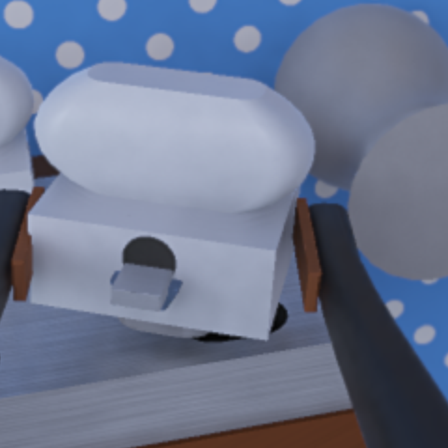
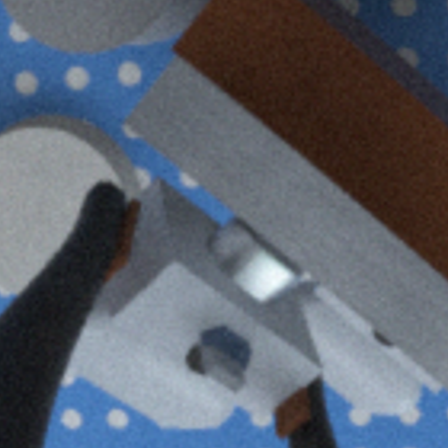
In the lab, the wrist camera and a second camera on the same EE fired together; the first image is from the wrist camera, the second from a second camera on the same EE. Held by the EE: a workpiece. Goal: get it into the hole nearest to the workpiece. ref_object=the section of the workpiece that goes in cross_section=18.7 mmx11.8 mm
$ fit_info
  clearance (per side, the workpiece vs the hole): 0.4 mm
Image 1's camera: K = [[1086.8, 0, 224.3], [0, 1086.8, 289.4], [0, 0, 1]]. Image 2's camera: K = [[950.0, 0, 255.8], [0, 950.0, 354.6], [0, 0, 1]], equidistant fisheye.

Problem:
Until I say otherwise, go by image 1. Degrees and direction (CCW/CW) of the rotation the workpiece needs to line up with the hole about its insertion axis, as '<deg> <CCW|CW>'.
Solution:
23 CCW

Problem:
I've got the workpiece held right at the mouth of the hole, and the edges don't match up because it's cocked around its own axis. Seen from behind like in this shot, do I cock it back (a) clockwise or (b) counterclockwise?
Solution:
b

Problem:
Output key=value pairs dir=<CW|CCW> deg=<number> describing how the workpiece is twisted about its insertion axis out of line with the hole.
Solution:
dir=CW deg=23

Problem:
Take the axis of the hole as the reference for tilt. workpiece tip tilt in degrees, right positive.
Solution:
-7

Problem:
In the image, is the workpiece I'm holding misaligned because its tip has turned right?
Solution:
No

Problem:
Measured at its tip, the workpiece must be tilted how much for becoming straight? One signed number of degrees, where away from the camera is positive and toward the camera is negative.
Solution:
+2°

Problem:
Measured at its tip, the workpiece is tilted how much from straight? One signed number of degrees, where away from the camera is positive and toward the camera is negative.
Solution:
-2°

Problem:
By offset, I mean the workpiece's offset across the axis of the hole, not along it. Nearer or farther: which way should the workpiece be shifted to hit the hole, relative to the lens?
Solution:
Farther

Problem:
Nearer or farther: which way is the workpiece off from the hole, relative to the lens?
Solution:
Nearer

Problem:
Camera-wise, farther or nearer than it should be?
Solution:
Nearer

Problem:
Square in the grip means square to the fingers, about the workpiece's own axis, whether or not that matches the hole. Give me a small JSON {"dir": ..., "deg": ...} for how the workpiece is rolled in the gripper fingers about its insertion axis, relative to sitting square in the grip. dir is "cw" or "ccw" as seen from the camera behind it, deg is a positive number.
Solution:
{"dir": "cw", "deg": 13}

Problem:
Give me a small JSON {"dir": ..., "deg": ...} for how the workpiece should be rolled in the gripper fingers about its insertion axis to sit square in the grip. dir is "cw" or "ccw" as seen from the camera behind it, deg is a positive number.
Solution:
{"dir": "ccw", "deg": 13}

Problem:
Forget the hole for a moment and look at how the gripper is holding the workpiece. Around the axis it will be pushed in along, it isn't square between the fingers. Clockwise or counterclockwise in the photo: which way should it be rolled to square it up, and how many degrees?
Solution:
counterclockwise, 13 degrees

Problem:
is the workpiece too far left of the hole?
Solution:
yes

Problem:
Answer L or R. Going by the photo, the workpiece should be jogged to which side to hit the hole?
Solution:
R
